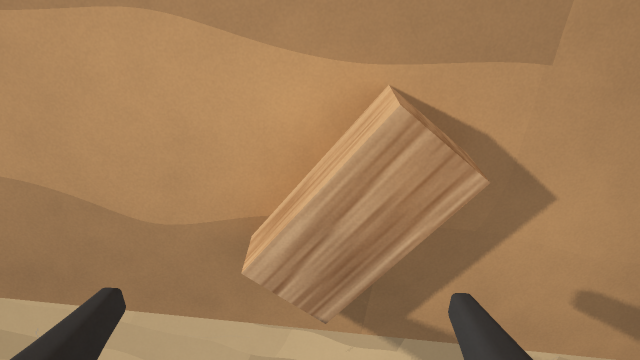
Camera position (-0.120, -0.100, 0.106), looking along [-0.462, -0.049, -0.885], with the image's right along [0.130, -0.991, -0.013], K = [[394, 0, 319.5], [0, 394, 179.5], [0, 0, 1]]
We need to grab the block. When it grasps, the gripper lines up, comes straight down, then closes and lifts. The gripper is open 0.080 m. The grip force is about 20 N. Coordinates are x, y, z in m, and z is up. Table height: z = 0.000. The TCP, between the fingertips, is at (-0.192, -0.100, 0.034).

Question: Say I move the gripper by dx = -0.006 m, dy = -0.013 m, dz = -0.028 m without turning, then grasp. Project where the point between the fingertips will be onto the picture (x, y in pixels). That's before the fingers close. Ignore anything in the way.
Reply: (334, 254)

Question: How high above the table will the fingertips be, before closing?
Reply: 0.006 m

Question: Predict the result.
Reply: It's held firmly, and lifts cleanly.

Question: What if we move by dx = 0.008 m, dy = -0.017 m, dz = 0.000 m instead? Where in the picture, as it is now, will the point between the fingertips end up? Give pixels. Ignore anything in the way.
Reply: (359, 284)

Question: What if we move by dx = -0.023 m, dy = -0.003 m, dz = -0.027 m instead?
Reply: (295, 292)

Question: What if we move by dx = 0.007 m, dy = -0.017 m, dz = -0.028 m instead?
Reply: (351, 222)

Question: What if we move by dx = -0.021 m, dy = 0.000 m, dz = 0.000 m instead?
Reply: (279, 358)

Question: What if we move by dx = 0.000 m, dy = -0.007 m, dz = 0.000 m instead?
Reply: (314, 304)
